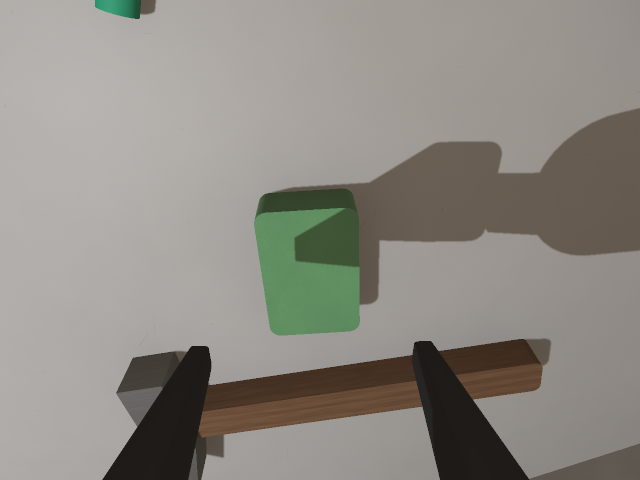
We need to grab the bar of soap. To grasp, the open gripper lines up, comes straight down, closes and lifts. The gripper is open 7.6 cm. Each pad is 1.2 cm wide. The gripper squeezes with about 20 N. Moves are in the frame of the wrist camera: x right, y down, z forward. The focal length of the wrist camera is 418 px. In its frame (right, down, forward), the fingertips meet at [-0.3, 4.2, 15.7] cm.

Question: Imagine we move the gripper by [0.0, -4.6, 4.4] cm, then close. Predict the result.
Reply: The fingers miss it, and close on air.
